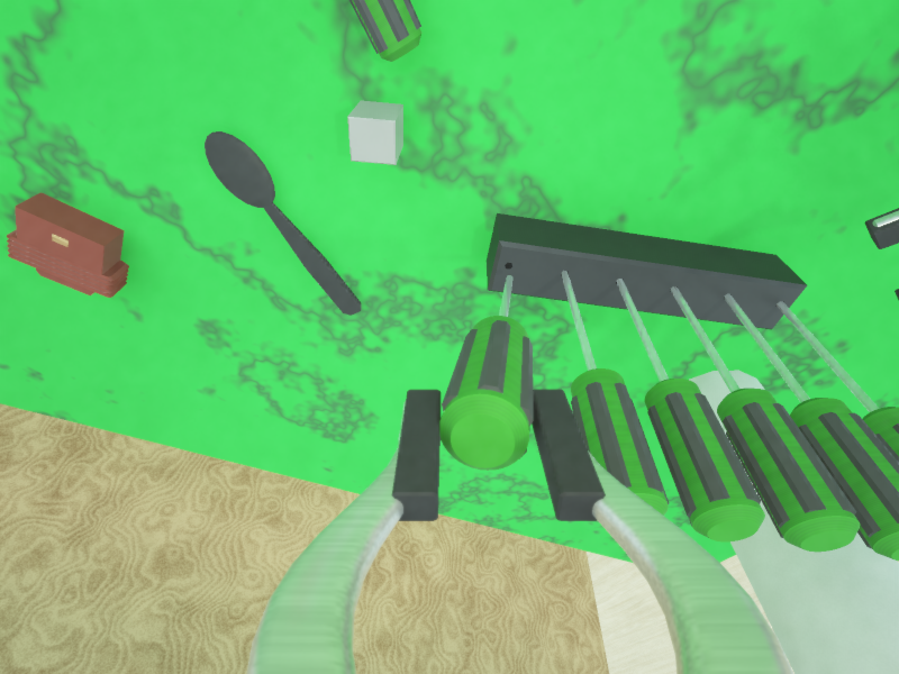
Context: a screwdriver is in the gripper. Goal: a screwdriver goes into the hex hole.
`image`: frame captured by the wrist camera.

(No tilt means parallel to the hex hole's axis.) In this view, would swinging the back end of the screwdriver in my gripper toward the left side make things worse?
Yes
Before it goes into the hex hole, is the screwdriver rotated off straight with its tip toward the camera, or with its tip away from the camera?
It's rotated with its tip away from the camera.
